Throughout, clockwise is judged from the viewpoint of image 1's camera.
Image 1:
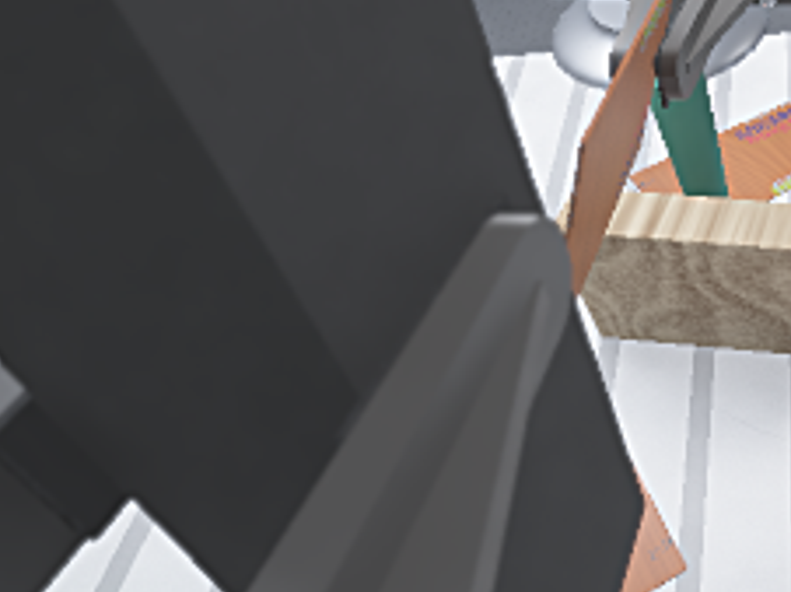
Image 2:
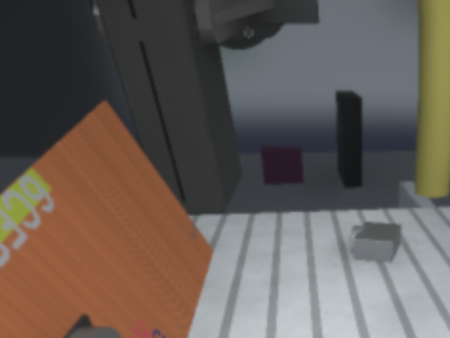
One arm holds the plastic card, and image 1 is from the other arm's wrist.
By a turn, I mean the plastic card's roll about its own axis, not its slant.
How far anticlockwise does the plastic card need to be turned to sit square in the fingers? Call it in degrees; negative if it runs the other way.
20

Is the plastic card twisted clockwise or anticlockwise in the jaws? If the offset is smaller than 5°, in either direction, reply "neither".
Clockwise

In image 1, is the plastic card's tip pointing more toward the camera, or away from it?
Toward
